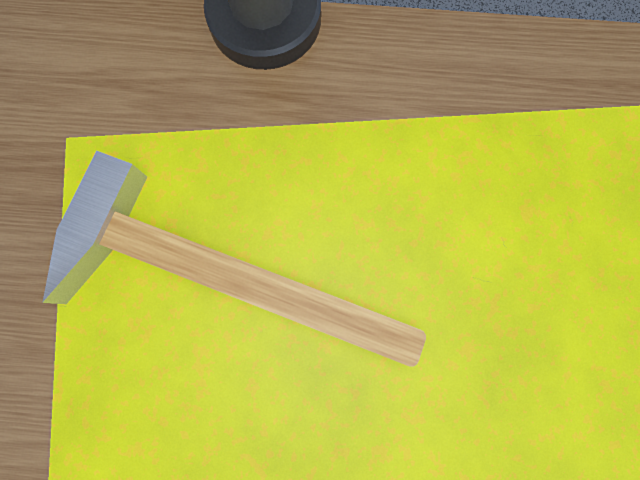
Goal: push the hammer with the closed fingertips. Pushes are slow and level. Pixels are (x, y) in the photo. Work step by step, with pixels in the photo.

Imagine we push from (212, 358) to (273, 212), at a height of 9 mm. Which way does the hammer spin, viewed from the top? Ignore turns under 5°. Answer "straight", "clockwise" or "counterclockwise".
Center of mass: (116, 226)
Looking along the push, its line passes 98 mm right of the center of mass.
Pushing on the right turns it counterclockwise.
Answer: counterclockwise
